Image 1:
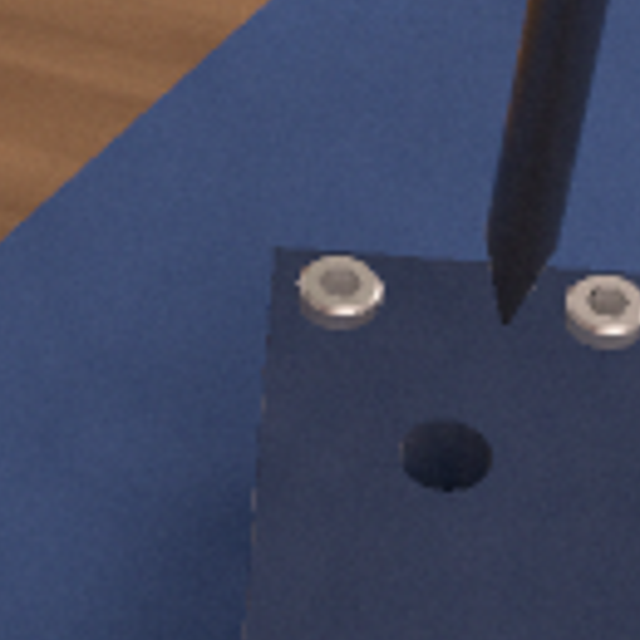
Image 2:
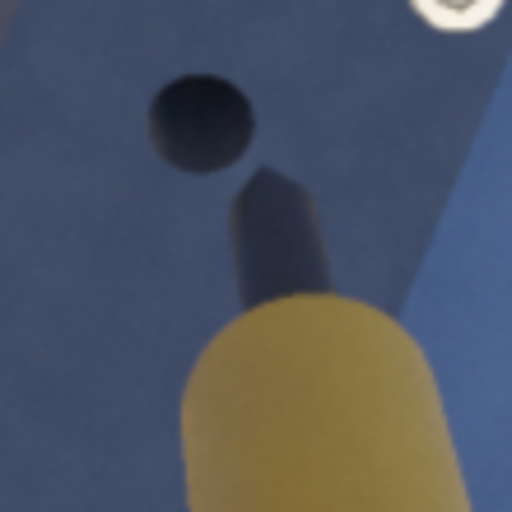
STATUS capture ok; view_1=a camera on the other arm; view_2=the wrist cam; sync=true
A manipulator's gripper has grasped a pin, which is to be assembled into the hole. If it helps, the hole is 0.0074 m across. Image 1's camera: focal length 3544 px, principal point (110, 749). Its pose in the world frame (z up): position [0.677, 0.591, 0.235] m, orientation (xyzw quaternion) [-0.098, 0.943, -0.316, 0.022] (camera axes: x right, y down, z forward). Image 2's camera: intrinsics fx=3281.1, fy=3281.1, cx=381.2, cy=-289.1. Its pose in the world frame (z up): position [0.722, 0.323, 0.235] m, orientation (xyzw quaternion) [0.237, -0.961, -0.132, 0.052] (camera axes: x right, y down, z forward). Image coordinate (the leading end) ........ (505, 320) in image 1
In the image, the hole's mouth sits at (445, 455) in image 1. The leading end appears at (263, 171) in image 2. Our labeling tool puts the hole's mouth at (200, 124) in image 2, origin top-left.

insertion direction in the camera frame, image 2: [-0.04, -0.28, 0.96]
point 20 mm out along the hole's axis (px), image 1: (471, 273)

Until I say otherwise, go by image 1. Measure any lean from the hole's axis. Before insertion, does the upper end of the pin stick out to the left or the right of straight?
right
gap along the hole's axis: 12.0 mm
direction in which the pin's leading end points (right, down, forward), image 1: [-0.07, 0.66, 0.75]
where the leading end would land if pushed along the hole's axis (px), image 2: (262, 98)
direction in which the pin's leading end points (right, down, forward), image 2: [-0.10, -0.22, 0.97]

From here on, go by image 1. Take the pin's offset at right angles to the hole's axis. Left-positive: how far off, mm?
-3.0 mm

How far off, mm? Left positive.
-3.0 mm

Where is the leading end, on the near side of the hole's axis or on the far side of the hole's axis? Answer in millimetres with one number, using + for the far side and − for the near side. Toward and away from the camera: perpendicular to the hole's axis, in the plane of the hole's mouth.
3.5
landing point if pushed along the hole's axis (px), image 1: (488, 427)
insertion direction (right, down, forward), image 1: [-0.02, 0.60, 0.80]
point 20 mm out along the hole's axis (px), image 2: (195, 252)
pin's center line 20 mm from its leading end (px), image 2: (286, 291)

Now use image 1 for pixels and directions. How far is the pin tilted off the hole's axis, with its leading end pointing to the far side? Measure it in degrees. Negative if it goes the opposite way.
-5
